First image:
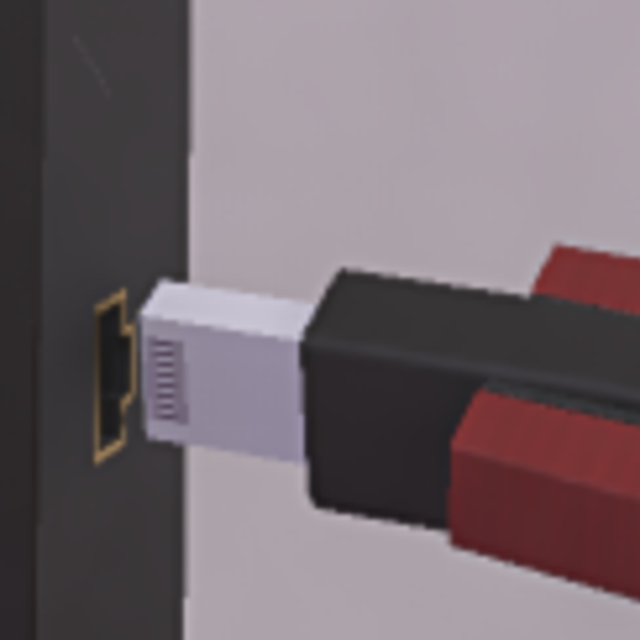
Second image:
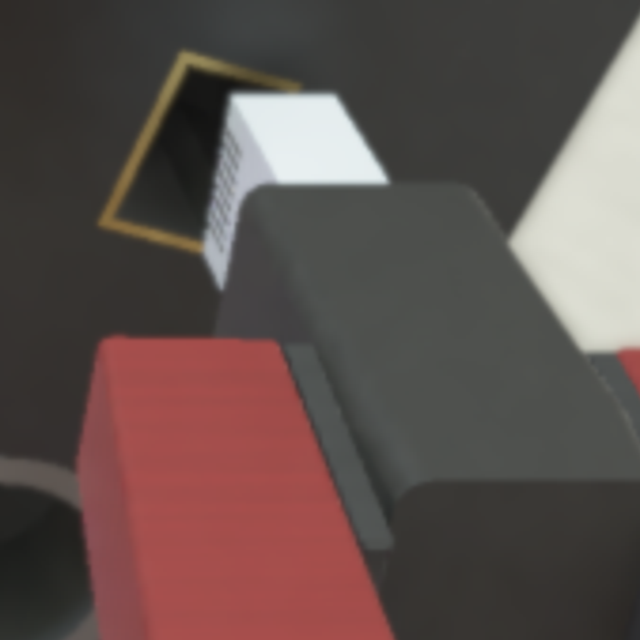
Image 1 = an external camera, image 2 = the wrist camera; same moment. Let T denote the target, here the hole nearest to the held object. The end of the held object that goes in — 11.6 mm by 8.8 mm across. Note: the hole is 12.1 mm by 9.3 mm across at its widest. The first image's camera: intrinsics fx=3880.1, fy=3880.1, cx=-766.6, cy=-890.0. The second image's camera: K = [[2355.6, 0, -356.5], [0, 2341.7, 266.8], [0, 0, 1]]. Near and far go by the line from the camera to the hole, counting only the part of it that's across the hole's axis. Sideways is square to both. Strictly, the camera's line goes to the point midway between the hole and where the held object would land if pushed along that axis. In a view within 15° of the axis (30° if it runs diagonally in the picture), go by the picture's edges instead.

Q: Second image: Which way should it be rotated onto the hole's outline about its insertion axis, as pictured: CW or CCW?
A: CW

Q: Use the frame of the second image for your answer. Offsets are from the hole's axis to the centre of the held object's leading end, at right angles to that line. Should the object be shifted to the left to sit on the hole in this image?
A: Yes

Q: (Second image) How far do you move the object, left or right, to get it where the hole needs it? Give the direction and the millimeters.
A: 3.3 mm left
